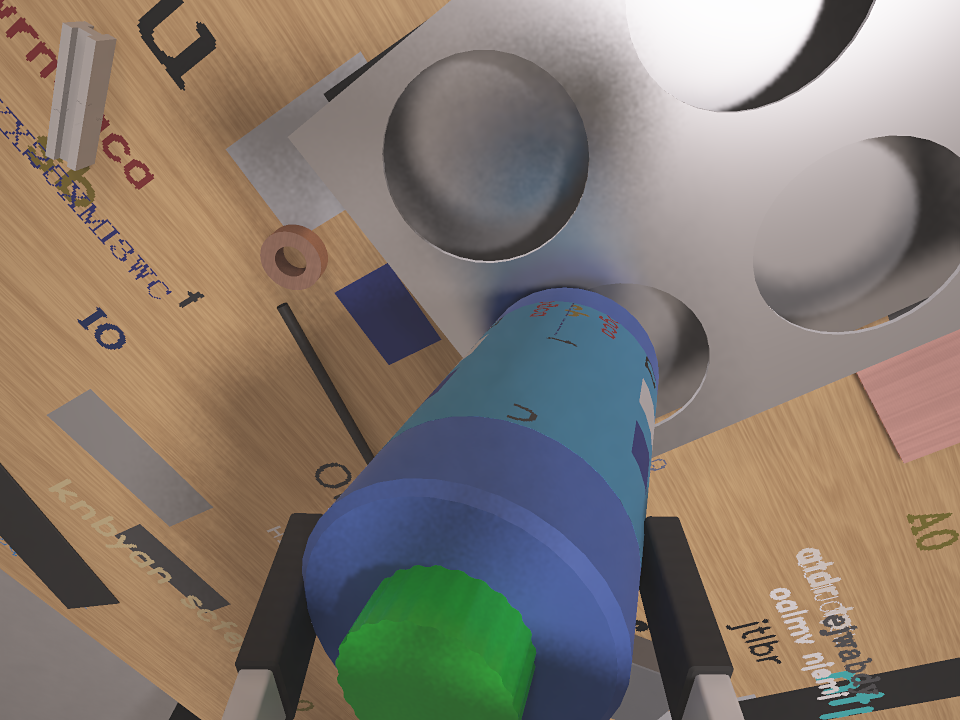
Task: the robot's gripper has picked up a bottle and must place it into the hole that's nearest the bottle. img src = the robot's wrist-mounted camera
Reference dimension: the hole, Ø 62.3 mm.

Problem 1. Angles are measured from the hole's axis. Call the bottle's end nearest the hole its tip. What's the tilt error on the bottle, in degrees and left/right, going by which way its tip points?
10° right
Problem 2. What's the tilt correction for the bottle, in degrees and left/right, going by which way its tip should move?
10° left
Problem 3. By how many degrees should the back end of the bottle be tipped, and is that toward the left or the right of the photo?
10°, toward the right.
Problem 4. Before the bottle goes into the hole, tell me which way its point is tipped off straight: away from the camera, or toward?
Away
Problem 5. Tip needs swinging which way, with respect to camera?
Toward the camera.
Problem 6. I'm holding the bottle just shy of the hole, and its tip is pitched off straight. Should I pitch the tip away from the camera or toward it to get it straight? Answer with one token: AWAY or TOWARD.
TOWARD
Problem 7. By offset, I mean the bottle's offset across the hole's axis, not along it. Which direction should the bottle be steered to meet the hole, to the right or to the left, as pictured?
It should be steered to the right.
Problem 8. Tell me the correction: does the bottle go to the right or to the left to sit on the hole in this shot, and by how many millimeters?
To the right, 16.8 millimeters
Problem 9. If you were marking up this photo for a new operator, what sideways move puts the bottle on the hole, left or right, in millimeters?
Right, 16.8 mm
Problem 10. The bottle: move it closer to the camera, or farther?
Farther
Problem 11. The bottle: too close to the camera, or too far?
Too close
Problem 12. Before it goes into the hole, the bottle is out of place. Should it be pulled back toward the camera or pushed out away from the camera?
Pushed out
